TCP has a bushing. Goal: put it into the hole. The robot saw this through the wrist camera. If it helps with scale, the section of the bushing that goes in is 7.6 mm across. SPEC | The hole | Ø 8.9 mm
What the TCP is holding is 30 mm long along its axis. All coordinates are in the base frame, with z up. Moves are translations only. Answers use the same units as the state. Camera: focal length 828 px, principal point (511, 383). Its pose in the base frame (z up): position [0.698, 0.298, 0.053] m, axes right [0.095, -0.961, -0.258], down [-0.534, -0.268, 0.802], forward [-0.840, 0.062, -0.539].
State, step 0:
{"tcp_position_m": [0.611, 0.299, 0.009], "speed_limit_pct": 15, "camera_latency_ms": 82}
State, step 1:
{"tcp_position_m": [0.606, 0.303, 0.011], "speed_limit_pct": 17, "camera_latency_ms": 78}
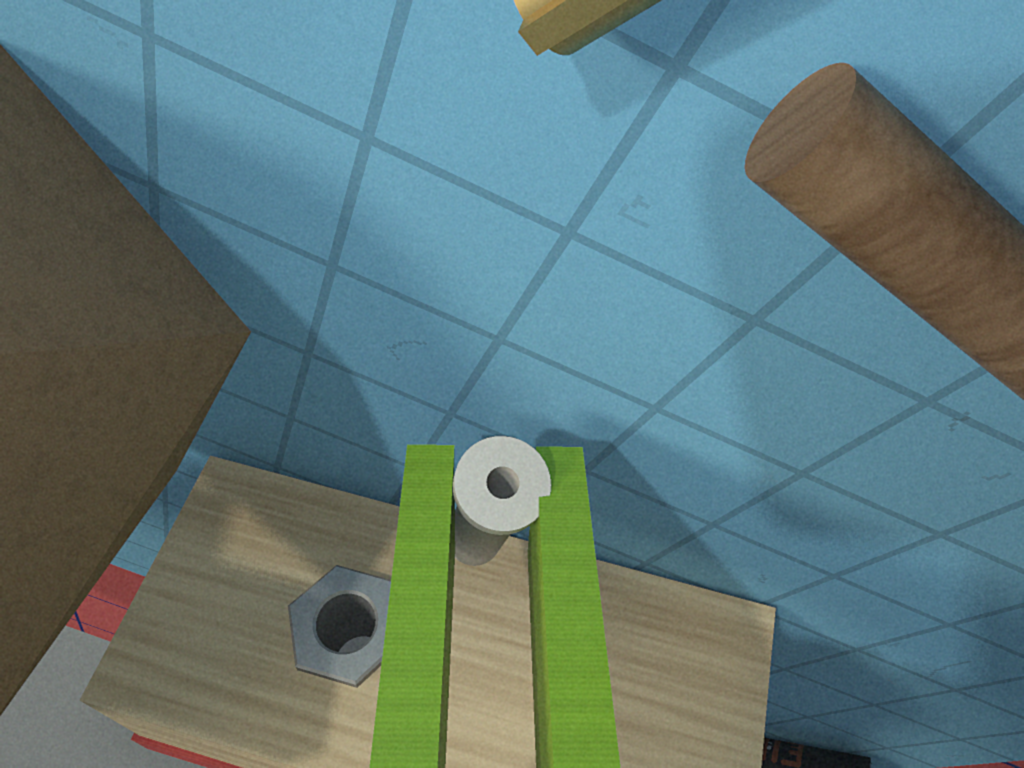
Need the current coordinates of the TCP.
[0.606, 0.303, 0.011]

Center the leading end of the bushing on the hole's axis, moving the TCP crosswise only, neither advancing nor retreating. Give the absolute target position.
[0.605, 0.319, 0.023]
